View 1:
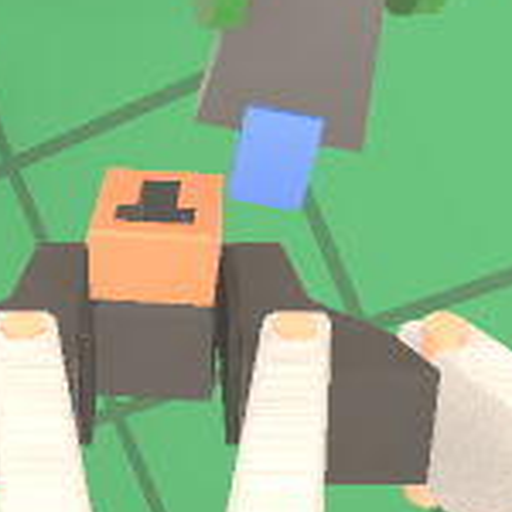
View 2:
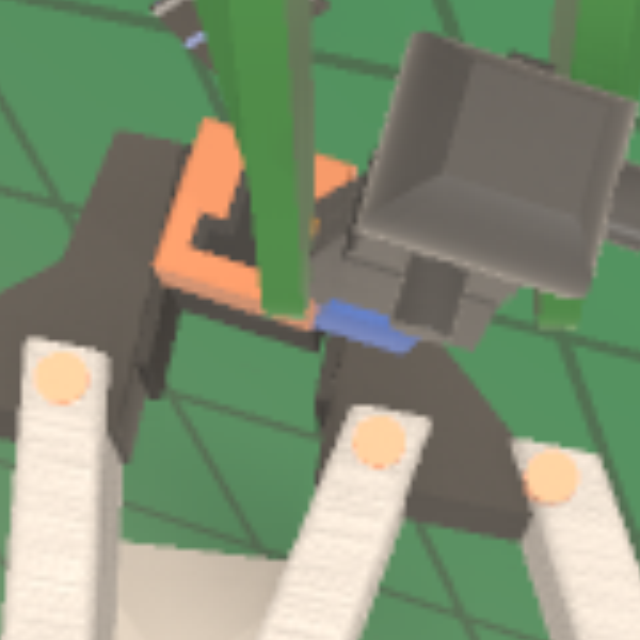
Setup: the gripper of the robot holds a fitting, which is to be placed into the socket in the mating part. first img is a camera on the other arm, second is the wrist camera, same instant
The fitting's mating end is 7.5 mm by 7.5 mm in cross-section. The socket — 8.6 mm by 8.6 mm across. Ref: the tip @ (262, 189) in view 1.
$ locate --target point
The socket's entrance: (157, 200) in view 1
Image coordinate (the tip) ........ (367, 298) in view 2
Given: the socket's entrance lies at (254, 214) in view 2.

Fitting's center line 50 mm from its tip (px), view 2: (496, 168)
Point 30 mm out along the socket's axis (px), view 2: (224, 125)
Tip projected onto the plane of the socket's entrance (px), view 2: (368, 309)
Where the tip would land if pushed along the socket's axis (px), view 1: (260, 230)
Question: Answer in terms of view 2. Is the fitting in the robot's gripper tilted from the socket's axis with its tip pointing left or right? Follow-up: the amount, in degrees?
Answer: Left, 10.0°
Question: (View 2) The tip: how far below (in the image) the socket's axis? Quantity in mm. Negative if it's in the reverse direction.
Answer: +7.8
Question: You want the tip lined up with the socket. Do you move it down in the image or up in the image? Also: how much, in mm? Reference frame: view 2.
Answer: Up, 7.8 mm
